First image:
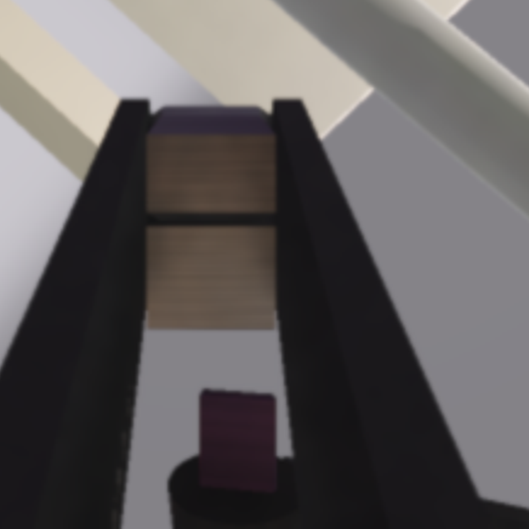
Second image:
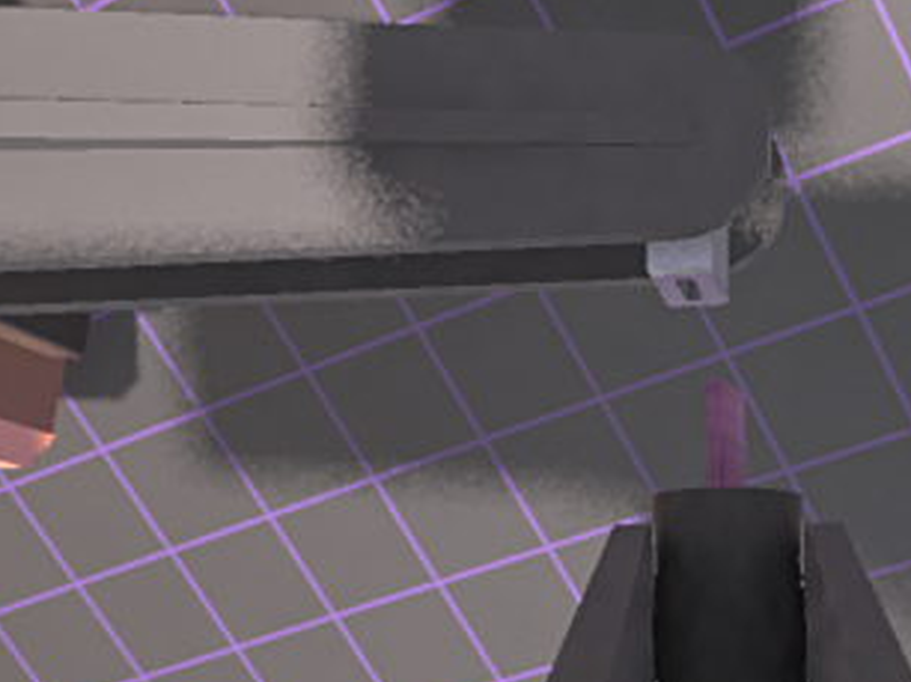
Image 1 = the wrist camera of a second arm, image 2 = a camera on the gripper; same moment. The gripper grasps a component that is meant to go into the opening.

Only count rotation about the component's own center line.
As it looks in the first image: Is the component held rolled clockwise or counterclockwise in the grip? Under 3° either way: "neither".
Clockwise
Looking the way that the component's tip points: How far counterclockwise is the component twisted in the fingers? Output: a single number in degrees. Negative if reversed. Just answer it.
15
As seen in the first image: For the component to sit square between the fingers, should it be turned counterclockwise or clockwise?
Counterclockwise
